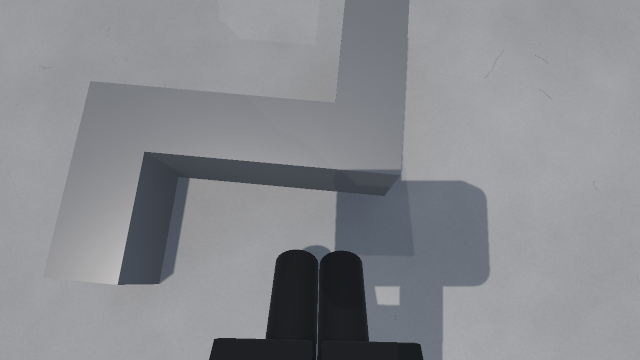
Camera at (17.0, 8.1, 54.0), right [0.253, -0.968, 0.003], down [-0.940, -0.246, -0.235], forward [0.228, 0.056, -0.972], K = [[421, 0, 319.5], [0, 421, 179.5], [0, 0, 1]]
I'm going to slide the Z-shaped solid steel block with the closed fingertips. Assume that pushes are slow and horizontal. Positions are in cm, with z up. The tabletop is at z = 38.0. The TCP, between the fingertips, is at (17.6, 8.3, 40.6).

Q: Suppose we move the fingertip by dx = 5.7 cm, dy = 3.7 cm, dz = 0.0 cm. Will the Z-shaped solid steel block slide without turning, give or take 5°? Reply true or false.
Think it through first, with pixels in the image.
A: The push goes from (319, 261) to (257, 72).
In the image, it goes mostly up.
The center of mass is at (249, 143). Projected to the push's height, it's at (245, 134).
The push's line passes right of the center of mass.
Pushing up, right of the center of mass, turns it counterclockwise.
Answer: false

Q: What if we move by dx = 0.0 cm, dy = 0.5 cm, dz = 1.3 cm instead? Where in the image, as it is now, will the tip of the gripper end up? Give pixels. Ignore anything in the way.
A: (300, 254)

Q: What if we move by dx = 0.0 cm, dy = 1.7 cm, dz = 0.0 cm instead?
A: (265, 247)

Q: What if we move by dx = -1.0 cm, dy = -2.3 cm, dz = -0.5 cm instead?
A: (381, 313)
